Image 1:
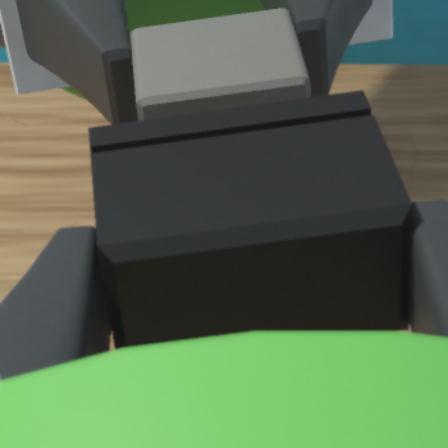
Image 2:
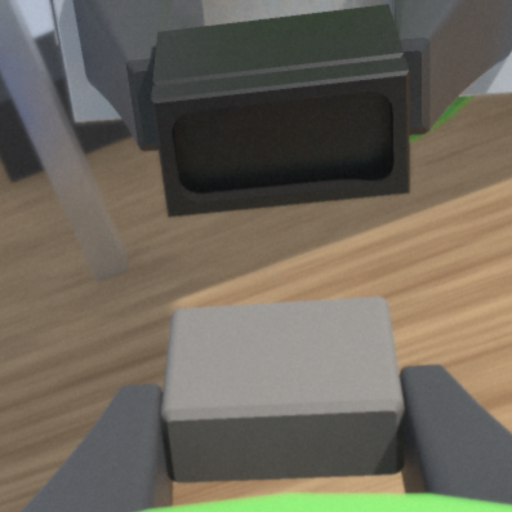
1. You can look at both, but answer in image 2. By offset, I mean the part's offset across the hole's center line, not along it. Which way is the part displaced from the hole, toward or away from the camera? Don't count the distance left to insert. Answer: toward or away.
away
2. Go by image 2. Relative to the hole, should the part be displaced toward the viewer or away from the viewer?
Toward the viewer
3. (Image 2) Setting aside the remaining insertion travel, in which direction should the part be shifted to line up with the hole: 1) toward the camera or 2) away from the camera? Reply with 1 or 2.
1
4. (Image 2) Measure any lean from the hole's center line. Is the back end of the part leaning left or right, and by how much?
Left, 2°
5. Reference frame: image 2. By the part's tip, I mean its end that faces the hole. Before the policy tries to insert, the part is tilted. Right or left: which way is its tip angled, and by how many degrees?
Right, 2 degrees
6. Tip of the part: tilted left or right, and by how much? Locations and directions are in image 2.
Right by 2°
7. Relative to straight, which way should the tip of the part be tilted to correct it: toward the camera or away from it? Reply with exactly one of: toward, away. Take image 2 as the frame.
toward
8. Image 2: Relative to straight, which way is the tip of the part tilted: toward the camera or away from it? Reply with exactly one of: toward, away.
away
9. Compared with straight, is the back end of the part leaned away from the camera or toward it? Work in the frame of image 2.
Toward the camera
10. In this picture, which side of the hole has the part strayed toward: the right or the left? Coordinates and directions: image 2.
It has strayed toward the left.
